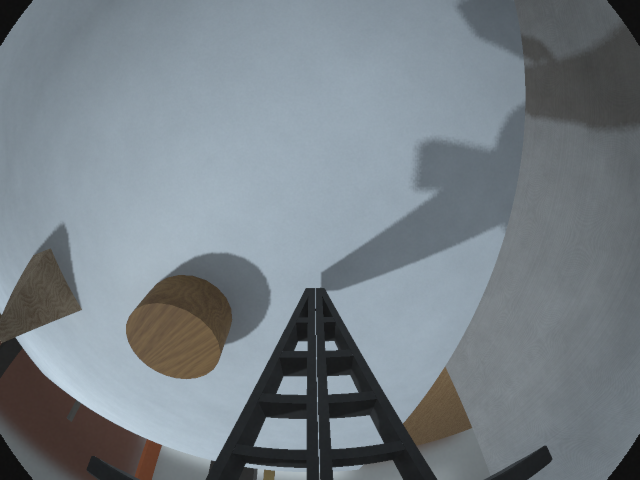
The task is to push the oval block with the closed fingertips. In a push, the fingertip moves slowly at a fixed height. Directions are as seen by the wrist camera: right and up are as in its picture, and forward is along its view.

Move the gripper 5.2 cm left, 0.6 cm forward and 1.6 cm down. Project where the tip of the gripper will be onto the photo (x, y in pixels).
[214, 319]

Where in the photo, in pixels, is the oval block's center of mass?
[175, 333]

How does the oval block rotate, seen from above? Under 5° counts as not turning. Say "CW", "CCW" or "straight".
straight
